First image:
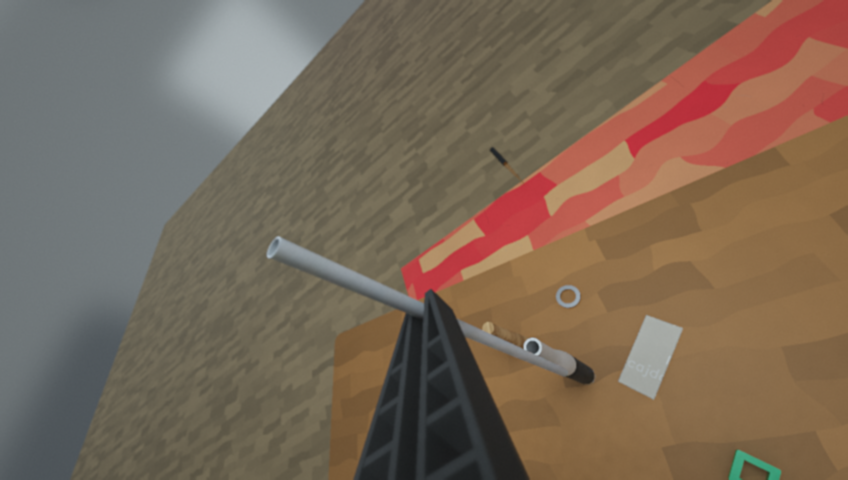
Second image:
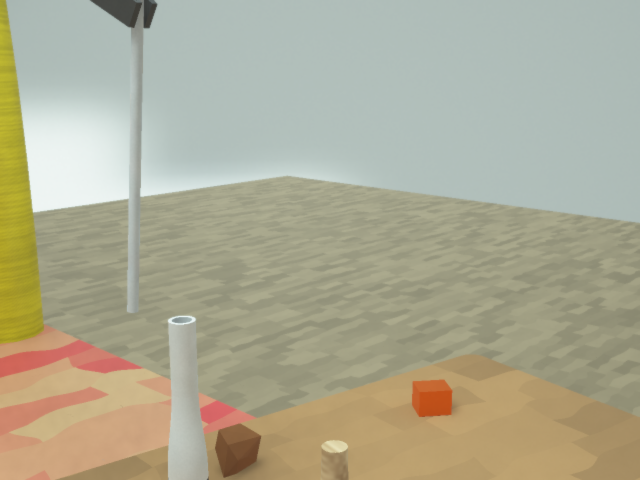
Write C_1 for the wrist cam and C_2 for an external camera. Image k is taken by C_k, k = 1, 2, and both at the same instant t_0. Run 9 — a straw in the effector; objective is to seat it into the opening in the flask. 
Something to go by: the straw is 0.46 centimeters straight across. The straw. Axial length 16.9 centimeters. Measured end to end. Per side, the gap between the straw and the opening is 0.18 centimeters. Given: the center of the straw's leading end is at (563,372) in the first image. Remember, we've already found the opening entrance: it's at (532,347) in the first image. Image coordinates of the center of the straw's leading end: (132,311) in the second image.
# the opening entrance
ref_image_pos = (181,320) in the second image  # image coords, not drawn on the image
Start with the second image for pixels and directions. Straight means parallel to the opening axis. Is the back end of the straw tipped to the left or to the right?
right
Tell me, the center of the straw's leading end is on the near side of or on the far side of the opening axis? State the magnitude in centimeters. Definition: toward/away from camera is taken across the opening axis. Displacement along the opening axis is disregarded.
1.10 cm to the far side
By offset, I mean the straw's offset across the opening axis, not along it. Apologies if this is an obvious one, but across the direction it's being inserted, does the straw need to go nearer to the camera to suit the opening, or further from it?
nearer
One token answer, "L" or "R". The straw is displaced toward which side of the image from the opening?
L
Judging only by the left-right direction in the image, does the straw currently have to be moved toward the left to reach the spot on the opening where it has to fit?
No
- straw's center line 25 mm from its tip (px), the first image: (546,364)
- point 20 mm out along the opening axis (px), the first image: (520,340)
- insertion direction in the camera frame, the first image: [0.58, 0.40, 0.71]
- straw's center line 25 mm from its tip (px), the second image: (133,251)
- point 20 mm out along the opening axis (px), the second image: (179,271)
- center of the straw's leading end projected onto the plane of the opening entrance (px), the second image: (133,314)
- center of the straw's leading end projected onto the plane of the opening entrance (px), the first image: (564,372)
